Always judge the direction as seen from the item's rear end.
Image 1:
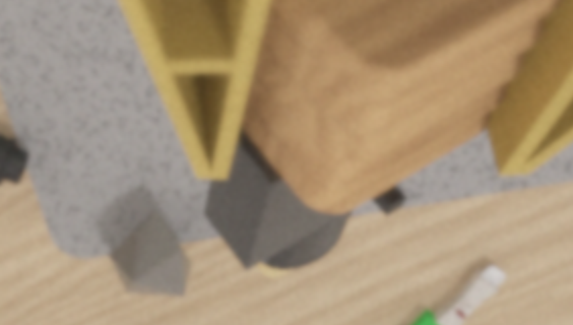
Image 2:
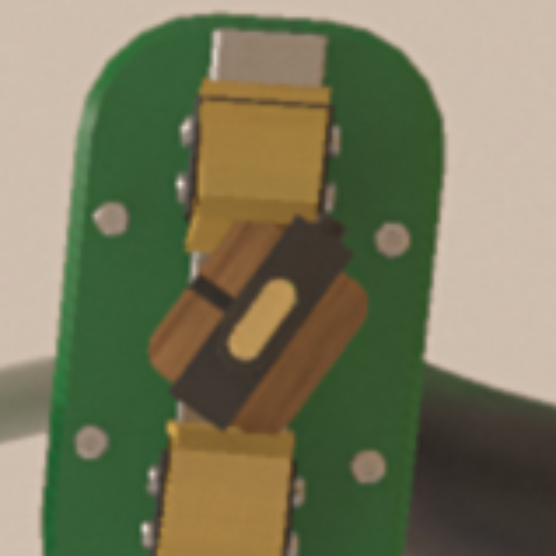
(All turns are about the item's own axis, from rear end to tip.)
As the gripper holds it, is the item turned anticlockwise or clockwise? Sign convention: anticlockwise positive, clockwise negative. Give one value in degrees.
30
